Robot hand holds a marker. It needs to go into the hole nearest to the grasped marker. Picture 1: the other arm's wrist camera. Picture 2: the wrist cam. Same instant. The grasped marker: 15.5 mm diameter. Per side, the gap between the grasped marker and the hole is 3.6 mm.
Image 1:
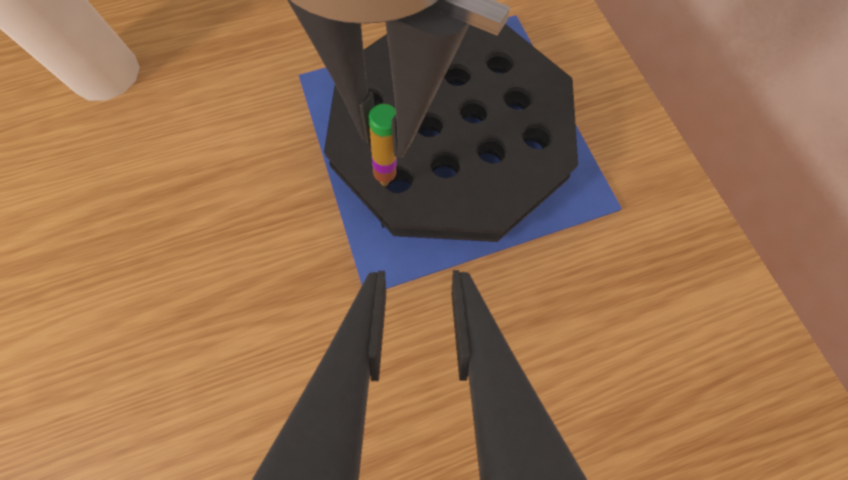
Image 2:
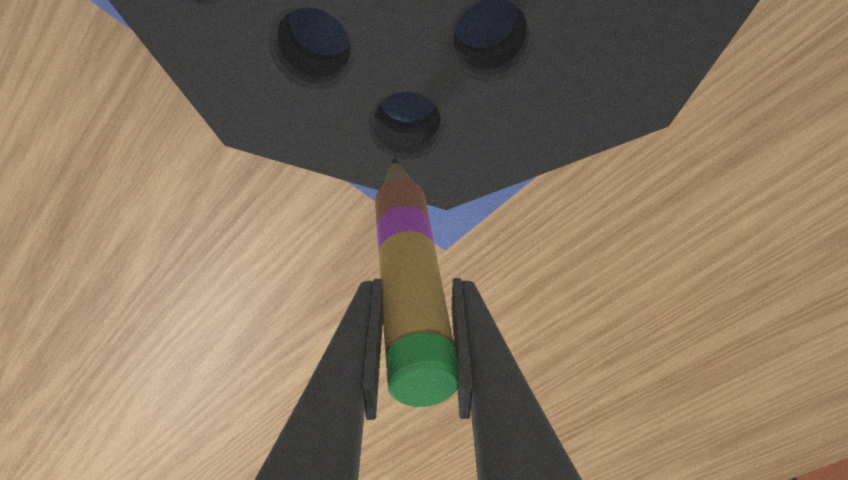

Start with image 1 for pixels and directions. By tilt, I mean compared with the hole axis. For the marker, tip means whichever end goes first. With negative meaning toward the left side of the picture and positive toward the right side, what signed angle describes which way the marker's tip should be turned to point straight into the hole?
+4.6°

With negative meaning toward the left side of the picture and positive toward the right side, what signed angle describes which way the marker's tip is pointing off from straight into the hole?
-4.6°

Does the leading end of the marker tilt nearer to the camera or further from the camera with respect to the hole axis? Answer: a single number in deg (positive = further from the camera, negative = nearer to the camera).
3.4

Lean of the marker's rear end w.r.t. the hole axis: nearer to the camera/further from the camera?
Nearer

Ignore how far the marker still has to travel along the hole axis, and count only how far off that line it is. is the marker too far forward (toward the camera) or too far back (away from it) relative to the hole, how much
too far forward, 6 mm

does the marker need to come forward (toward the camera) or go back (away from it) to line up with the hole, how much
back, 6 mm

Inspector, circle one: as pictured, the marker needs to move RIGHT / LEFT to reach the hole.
Right

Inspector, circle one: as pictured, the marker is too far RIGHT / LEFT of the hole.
Left
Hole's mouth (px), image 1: [397, 178]
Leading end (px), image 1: [384, 186]
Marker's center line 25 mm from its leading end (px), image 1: [384, 171]
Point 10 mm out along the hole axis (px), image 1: [397, 172]
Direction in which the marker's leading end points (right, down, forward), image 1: [-0.08, 0.29, 0.95]
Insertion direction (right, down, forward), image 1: [0.01, 0.33, 0.94]
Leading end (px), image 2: [394, 159]
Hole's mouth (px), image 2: [407, 126]
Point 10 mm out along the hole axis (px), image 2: [406, 141]
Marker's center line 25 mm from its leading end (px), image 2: [400, 201]
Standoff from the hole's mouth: 2 mm
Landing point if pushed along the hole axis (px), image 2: [394, 156]
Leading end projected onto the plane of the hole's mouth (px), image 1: [385, 187]
